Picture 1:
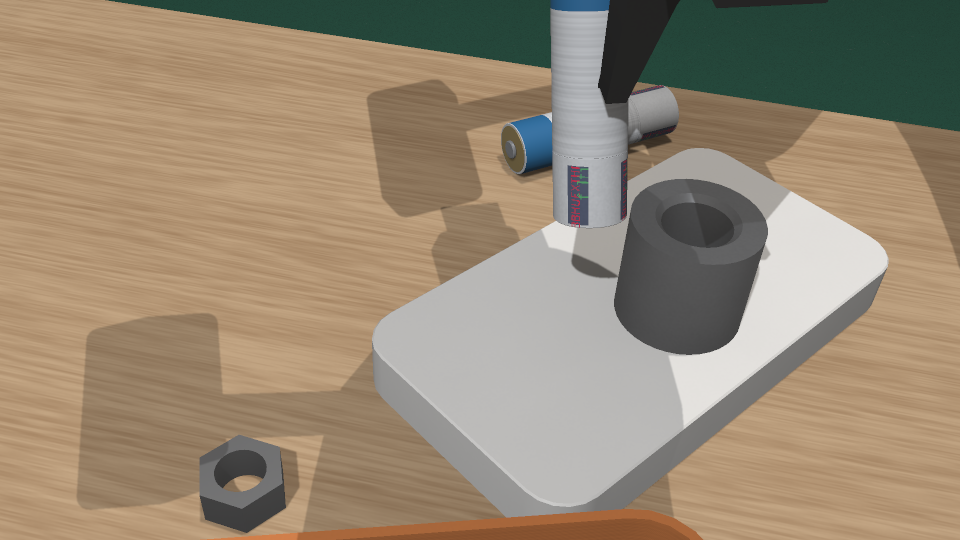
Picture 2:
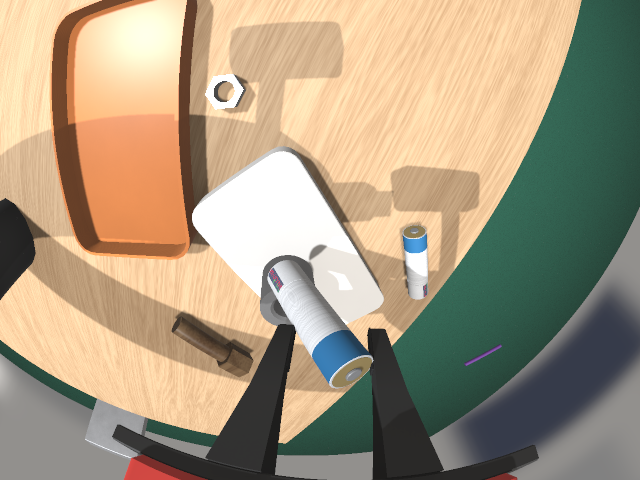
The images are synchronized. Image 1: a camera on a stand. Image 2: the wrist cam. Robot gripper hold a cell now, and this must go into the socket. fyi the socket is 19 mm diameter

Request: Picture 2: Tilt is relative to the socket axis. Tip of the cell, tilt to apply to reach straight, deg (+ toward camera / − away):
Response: 2°
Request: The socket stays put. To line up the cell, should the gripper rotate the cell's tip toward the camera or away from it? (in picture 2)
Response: Rotate the tip 2° toward the camera.
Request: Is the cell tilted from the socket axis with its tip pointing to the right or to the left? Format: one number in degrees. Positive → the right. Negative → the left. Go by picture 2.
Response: -20
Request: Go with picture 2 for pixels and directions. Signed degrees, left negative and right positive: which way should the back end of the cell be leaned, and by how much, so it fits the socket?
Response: -20°
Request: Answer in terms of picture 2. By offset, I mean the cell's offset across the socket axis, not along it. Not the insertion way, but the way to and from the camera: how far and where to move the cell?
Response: 30.2 mm farther from the camera
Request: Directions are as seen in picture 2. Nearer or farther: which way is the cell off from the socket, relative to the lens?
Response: Nearer
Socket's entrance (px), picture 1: (698, 219)
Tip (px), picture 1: (589, 216)
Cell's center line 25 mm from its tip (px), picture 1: (589, 118)
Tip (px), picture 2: (284, 274)
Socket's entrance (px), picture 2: (289, 309)
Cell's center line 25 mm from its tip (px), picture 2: (304, 305)
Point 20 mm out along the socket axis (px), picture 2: (290, 334)
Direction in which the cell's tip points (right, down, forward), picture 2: [-0.48, -0.43, 0.76]
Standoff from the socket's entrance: 4.8 mm
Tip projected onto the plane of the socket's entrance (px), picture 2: (284, 269)
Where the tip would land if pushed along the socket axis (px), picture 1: (587, 231)
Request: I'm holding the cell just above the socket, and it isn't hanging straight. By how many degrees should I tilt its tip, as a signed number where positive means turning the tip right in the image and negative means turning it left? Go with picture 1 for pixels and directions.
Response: -9°
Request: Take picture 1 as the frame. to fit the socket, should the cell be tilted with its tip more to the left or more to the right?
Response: left
